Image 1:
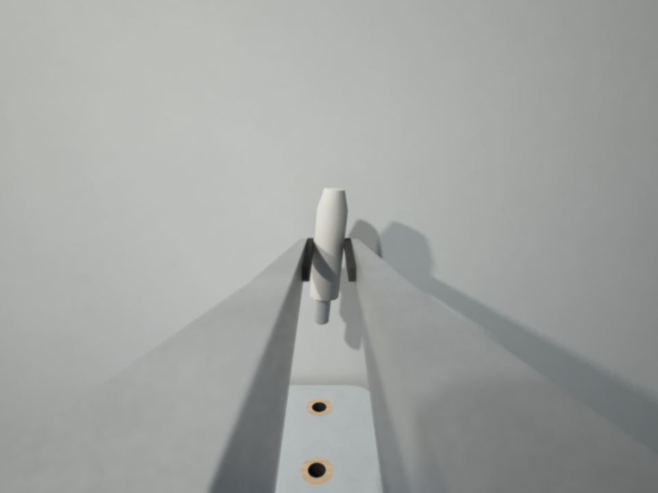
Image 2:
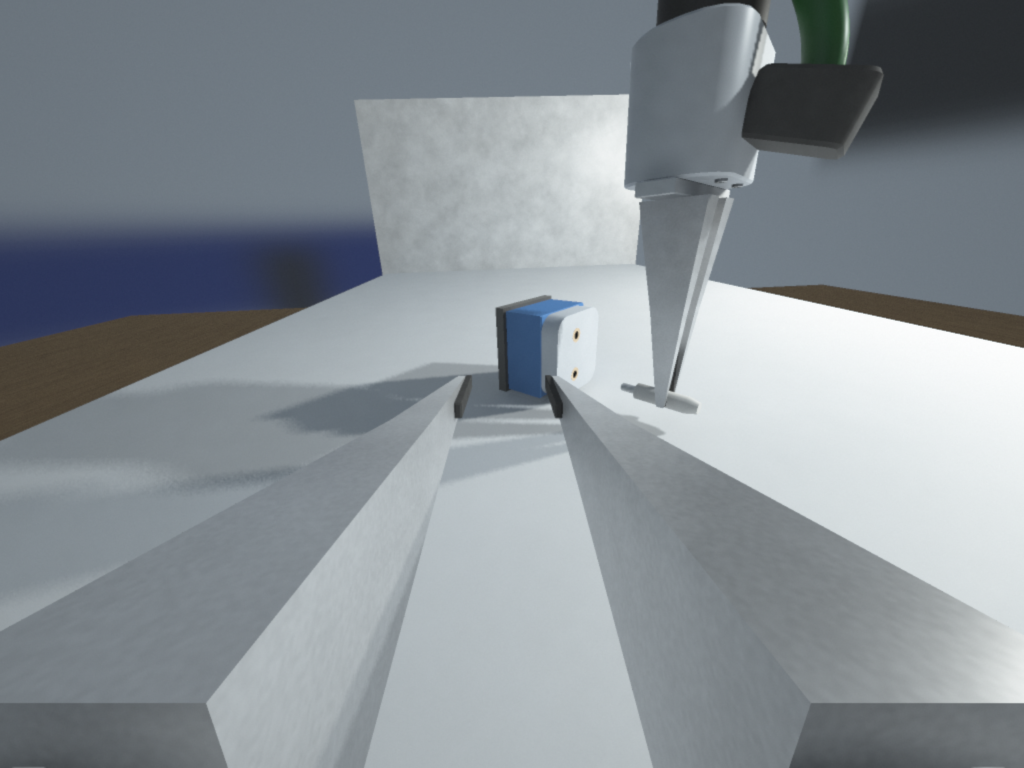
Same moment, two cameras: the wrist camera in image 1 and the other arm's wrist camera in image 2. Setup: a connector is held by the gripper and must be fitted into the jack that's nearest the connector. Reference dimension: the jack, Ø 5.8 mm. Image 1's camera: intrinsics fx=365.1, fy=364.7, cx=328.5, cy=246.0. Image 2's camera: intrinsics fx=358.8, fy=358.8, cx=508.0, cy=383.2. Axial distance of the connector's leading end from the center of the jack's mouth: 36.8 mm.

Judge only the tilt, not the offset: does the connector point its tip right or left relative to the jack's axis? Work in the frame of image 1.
left
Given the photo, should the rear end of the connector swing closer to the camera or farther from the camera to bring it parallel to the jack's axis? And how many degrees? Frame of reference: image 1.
0°
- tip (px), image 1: (321, 322)
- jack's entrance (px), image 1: (319, 407)
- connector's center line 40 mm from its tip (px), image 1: (331, 216)
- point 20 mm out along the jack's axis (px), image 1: (318, 362)
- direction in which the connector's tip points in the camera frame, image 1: [-0.10, 0.96, 0.26]
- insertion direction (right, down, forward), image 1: [0.00, 0.97, 0.25]
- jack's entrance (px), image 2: (574, 374)
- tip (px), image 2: (621, 386)
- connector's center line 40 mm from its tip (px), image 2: (682, 403)
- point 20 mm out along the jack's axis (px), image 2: (599, 380)
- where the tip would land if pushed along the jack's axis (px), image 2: (574, 374)
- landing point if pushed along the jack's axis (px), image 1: (321, 407)
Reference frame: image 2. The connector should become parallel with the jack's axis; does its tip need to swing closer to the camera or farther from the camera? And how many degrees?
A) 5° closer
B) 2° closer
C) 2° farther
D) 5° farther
A
